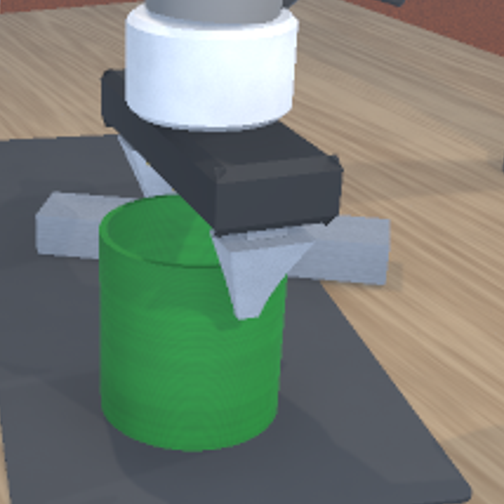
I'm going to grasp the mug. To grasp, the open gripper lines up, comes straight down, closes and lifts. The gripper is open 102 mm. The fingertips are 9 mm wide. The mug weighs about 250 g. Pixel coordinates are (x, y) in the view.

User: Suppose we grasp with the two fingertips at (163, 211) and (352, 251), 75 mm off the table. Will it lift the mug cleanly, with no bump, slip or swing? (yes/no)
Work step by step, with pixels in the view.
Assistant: Way in: clear.
The fingers overlap it by 5 mm from their tips.
Width at the pads: 11 mm
Once gripped, the pads press on it head-on.
Weight: about 250 g
Center of mass: (195, 326), 44 mm horizontally from the middle of where it's gripped
The pads can hold that.
Answer: yes
